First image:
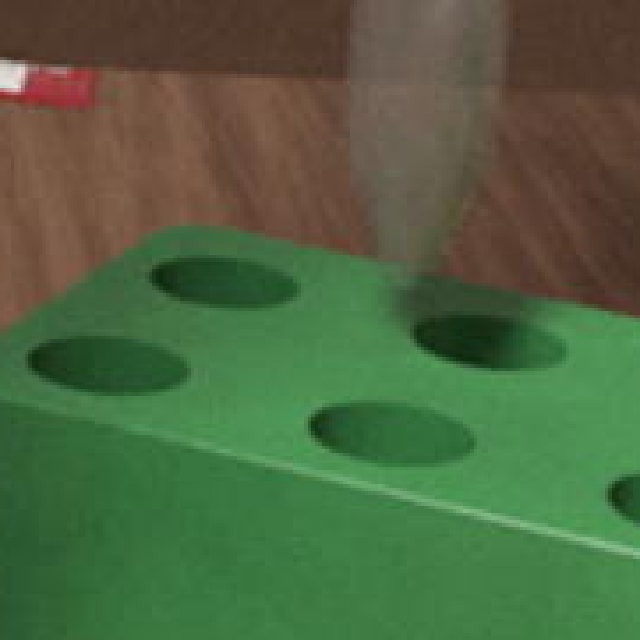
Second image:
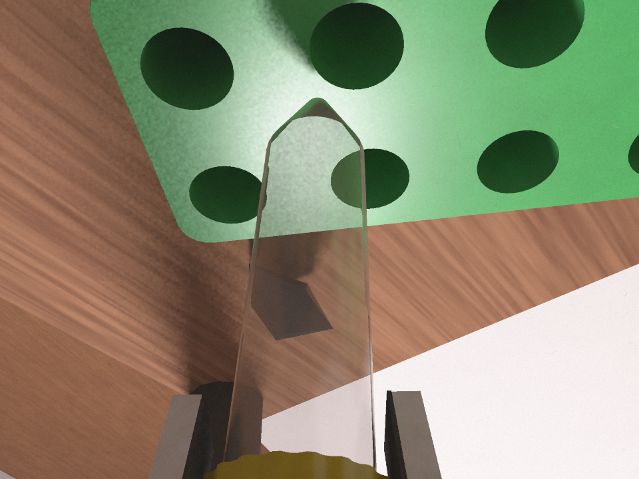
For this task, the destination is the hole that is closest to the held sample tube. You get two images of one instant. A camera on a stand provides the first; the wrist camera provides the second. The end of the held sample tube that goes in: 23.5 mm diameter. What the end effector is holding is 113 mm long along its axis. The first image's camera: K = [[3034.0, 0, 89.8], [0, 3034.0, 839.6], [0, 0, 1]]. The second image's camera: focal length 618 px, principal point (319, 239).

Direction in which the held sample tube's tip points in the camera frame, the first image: [-0.04, 0.88, 0.48]
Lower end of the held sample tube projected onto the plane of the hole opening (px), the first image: (398, 344)
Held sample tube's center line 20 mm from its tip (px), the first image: (418, 156)
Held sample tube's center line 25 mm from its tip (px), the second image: (314, 167)
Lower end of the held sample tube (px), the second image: (317, 107)
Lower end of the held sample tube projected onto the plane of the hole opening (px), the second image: (317, 86)
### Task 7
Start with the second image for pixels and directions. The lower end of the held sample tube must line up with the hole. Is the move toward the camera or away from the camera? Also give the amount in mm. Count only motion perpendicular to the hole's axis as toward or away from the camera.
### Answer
10 mm toward
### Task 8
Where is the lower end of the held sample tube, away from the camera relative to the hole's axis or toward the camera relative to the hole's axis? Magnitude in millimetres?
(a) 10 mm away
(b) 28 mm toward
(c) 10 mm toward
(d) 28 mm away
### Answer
a
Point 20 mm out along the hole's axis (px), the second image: (361, 90)
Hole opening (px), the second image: (356, 48)
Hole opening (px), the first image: (488, 342)
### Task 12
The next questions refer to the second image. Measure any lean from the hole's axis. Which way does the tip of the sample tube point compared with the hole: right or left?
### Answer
Right
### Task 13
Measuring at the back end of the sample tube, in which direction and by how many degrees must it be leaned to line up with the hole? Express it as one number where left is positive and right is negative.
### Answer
-2.4°
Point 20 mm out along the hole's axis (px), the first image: (507, 220)
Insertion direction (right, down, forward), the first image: [-0.08, 0.87, 0.50]
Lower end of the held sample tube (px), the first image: (406, 283)
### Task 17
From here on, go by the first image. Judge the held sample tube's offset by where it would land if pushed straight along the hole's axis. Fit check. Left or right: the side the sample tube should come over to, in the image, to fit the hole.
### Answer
Right
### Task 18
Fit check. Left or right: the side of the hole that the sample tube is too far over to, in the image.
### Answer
Left
